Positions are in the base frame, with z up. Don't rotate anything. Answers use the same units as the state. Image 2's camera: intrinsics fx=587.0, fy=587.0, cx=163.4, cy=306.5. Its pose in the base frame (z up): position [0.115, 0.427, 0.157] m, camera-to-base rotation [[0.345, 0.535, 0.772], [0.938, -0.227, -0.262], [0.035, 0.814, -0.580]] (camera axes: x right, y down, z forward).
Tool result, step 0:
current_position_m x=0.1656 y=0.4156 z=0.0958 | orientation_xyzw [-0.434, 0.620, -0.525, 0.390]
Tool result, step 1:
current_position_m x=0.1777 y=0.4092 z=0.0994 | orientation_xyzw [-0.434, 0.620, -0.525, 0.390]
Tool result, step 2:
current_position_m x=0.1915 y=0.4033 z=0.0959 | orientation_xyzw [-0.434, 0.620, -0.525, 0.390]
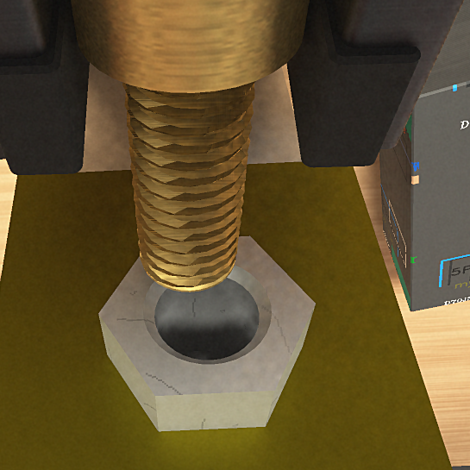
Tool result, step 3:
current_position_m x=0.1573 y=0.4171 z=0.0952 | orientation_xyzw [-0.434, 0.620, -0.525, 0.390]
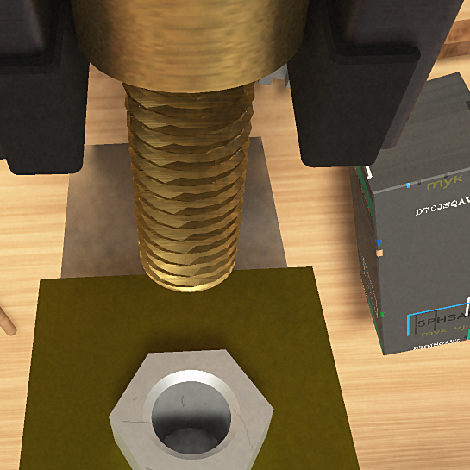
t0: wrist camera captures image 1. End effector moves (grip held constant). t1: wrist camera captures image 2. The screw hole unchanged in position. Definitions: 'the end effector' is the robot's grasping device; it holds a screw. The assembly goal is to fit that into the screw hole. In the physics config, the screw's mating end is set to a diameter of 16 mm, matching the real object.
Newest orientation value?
[-0.434, 0.620, -0.525, 0.390]

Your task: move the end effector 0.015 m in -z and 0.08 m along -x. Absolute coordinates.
x=0.0773 y=0.4171 z=0.0802

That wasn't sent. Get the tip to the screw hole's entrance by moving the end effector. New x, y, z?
x=0.1956 y=0.4046 z=0.1040
